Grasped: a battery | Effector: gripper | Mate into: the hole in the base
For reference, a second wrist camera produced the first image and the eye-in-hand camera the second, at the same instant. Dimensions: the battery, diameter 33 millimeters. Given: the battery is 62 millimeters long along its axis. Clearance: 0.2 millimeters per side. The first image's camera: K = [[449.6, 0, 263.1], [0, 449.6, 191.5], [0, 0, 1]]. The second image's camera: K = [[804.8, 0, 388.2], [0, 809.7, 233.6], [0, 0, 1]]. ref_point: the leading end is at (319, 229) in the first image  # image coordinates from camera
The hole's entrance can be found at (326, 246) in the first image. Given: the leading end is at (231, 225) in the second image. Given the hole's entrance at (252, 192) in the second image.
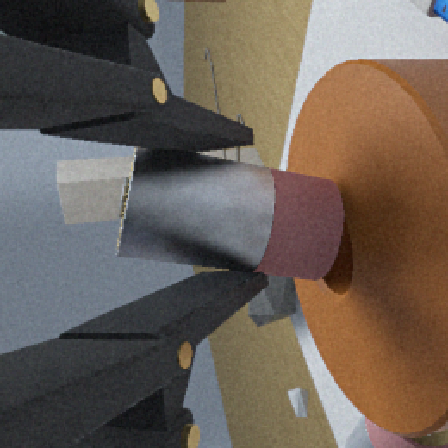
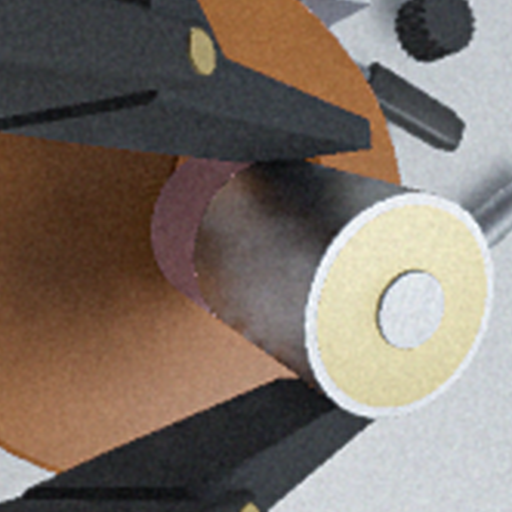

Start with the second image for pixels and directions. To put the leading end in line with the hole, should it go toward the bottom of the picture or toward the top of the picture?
up

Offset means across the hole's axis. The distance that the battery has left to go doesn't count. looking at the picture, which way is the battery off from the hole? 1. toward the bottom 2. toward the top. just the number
1

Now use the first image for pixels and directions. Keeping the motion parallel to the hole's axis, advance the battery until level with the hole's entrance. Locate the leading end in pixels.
(334, 227)

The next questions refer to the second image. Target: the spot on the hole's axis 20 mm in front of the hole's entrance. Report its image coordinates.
(297, 181)

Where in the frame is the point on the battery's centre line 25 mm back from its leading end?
(289, 252)

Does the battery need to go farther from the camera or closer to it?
Farther from the camera, by 9 mm.

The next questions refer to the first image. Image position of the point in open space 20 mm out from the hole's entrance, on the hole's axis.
(271, 254)

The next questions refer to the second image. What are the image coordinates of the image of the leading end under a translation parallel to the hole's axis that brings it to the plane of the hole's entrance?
(220, 227)

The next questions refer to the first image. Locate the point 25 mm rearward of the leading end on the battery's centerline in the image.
(246, 217)

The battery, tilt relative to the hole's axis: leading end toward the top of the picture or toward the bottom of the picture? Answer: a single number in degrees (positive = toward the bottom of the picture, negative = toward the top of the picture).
14.9
